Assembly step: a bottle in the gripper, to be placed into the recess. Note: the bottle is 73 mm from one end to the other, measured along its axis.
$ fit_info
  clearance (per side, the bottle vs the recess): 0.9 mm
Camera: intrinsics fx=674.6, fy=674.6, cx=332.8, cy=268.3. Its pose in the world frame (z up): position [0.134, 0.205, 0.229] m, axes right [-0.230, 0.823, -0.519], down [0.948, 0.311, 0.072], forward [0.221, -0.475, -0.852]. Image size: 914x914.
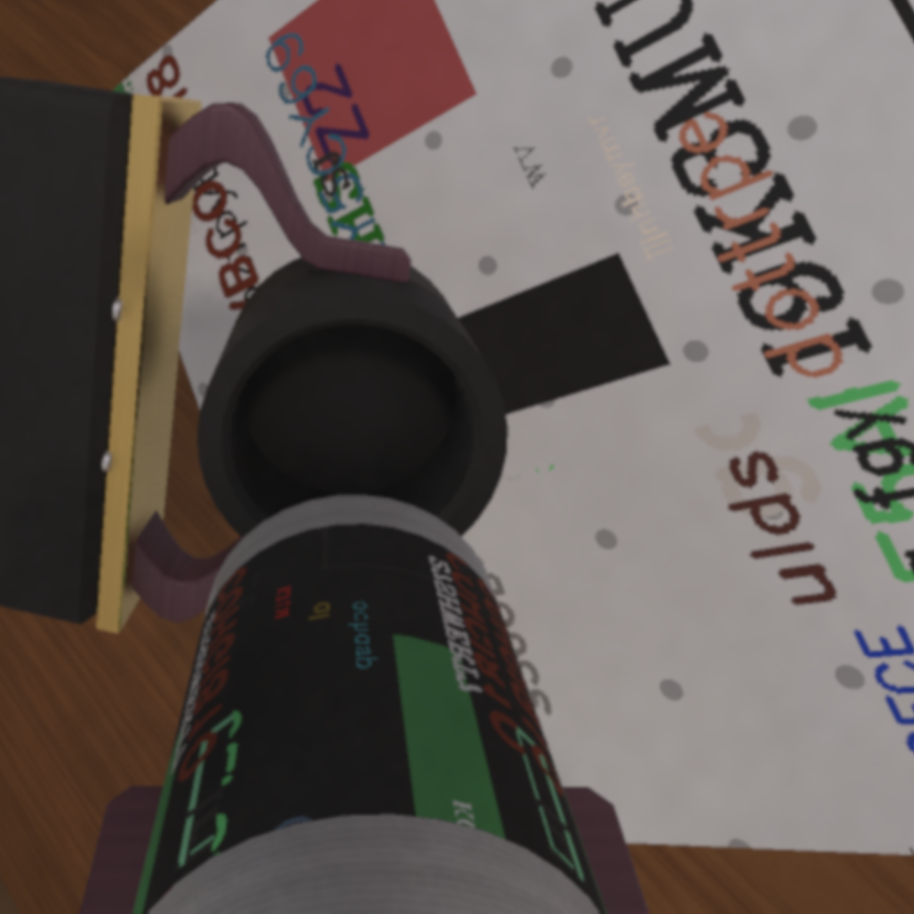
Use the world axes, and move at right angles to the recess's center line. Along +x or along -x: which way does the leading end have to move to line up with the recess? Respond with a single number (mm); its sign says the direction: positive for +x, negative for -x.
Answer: -16.0
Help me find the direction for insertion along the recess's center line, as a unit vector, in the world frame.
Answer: [0.00, -0.54, -0.84]
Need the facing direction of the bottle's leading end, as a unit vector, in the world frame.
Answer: [0.00, -0.54, -0.84]
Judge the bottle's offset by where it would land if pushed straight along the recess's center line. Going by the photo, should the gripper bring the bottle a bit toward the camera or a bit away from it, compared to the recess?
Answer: A bit toward the camera, 16.1 mm.
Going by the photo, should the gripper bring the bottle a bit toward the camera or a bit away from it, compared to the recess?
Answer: A bit toward the camera, 16.1 mm.
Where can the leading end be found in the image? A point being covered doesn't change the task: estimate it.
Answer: (351, 615)
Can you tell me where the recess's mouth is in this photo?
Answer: (352, 444)
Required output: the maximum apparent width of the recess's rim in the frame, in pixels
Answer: 246
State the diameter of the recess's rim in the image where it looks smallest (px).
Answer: 224
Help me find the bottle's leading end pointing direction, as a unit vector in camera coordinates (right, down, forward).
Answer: [-0.01, -0.23, 0.97]
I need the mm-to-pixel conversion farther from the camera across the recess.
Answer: 4.7
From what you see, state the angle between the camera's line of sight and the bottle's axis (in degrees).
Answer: 40
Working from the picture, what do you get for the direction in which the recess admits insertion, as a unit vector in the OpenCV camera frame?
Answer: [-0.01, -0.23, 0.97]
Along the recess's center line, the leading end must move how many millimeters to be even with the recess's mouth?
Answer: 26.2 mm
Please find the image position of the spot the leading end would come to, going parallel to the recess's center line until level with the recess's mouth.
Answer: (346, 519)
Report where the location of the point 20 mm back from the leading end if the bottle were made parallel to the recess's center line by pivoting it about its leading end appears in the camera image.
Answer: (357, 726)
